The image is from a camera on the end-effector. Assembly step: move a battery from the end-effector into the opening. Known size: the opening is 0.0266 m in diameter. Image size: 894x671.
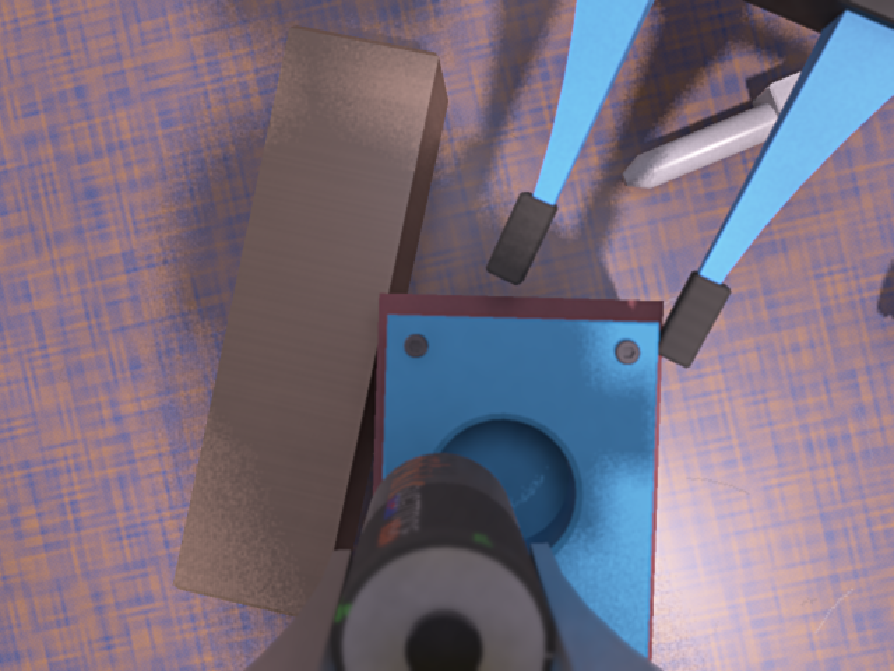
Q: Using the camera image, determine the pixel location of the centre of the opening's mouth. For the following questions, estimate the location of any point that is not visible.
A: (502, 493)
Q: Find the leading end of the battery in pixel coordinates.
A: (440, 525)
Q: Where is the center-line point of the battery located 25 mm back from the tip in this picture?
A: (441, 573)
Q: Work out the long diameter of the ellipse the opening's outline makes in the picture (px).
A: 149
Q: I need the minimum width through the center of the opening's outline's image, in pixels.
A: 146
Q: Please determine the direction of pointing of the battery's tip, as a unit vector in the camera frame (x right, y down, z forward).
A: [-0.02, -0.06, 1.00]
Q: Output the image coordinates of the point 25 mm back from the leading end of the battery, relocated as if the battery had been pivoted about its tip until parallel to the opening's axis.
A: (427, 564)
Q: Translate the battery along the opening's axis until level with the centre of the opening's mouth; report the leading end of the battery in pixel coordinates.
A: (441, 522)
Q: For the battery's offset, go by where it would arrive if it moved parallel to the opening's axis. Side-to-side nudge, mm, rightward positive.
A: 10.9 mm
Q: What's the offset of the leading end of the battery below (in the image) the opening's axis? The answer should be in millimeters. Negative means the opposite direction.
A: 5.2
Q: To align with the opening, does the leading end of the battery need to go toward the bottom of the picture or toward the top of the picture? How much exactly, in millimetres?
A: 5.2 mm up
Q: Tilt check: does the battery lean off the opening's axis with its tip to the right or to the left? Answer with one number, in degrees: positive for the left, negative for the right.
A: 5
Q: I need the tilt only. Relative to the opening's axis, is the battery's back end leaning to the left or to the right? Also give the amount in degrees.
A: 5° right
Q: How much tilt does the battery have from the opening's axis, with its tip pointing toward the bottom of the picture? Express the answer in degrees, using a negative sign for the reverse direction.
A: -3
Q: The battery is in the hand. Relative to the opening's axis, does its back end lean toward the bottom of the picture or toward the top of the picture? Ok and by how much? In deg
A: 3° down
